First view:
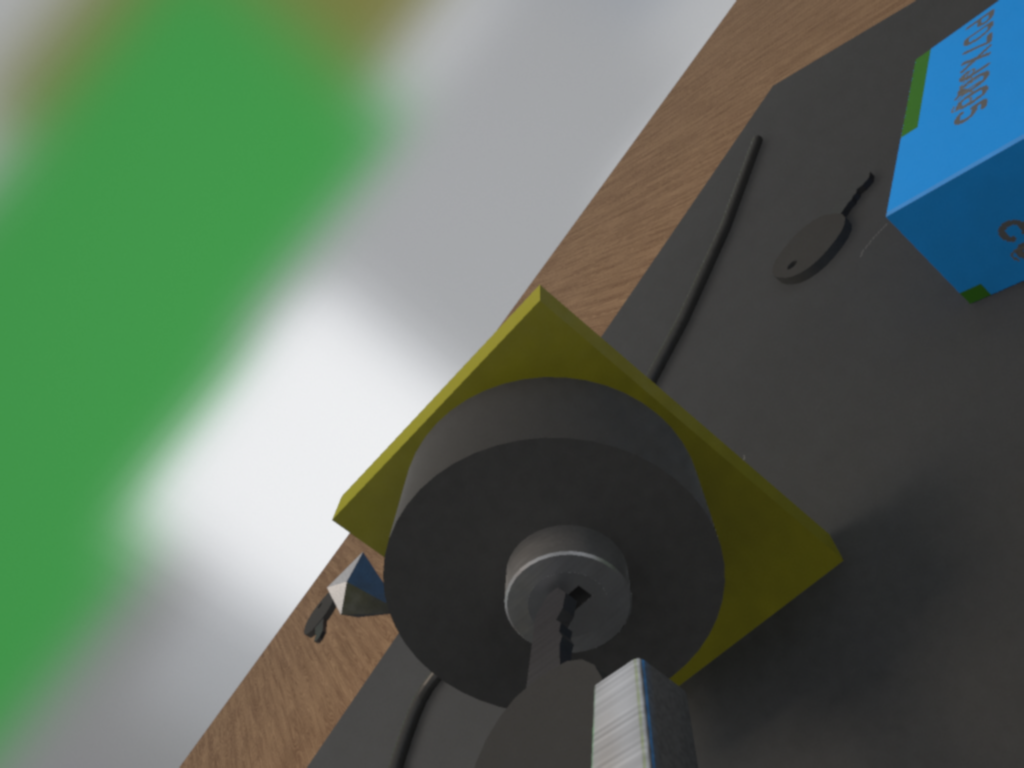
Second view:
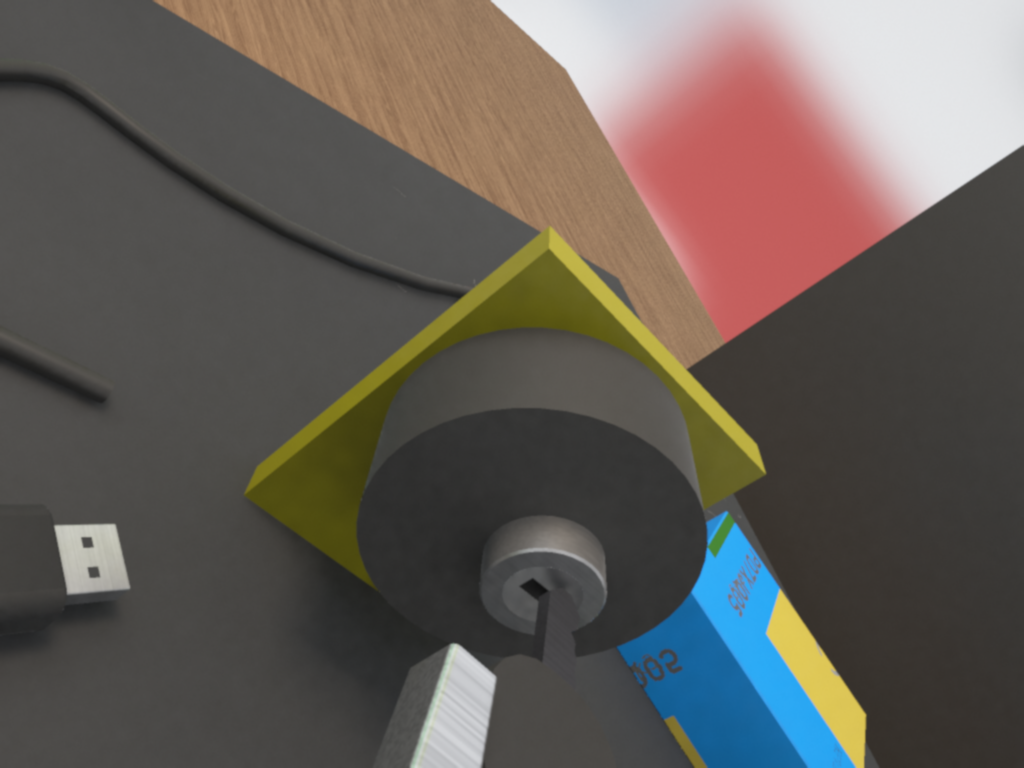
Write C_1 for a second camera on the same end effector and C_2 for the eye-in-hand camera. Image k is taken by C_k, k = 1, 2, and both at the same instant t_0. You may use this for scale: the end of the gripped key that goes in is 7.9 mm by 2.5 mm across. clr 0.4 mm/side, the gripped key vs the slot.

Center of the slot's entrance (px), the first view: [568, 605]
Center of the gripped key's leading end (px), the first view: [558, 595]
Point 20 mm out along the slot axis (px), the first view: [572, 693]
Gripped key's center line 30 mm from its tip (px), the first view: [543, 748]
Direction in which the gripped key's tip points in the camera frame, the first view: [0.12, -0.48, 0.87]
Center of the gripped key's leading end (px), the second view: [561, 595]
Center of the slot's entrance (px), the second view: [542, 595]
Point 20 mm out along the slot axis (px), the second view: [539, 697]
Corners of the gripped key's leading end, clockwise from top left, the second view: [551, 594], [562, 587], [571, 596], [560, 602]
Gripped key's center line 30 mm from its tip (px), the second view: [547, 749]
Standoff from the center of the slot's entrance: 1 mm
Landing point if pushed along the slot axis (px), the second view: [561, 590]
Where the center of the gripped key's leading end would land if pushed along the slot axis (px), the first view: [558, 590]
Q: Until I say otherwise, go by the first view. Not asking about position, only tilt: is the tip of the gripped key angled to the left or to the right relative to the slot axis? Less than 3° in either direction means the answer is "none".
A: Right
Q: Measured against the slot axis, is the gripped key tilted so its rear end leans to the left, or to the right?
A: Left
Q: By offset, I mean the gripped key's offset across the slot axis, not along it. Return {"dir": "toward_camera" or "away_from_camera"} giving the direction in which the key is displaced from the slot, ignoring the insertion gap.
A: {"dir": "toward_camera"}
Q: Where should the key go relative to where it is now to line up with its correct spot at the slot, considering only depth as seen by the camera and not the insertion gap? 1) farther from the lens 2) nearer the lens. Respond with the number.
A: 1
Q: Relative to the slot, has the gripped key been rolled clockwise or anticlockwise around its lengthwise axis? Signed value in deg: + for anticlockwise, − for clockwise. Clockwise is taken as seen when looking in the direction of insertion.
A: 0
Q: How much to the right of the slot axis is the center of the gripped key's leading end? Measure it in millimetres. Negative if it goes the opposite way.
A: -2
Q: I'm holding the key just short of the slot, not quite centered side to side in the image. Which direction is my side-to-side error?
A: Leftward.
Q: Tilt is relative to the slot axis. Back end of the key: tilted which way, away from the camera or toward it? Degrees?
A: Away from the camera, 4°
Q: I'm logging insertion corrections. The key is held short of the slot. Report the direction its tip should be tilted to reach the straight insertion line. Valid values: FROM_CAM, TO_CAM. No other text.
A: FROM_CAM
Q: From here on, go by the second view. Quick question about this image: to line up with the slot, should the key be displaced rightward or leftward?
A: It should be displaced leftward.
